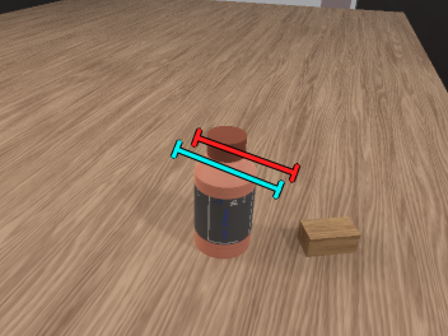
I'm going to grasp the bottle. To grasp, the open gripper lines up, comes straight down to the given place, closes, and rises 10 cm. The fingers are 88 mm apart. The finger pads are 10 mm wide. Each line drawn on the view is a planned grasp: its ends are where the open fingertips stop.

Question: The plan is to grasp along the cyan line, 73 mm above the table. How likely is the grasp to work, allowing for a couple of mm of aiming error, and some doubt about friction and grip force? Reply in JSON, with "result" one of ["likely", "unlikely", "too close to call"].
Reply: {"result": "likely"}
